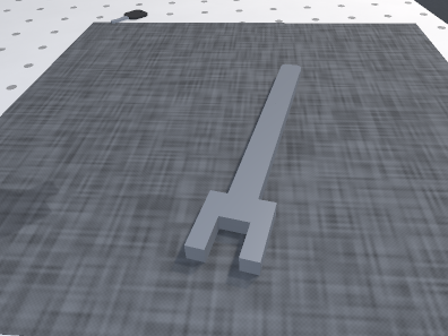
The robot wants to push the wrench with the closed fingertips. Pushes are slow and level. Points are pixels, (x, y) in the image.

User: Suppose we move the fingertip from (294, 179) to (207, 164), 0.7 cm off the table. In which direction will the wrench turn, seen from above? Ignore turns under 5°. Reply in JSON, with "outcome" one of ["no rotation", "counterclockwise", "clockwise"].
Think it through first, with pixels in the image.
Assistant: In the image, it goes mostly left.
The center of mass is at (263, 145).
The push's line passes below the center of mass.
Pushing left, below the center of mass, turns it clockwise.
Answer: {"outcome": "clockwise"}
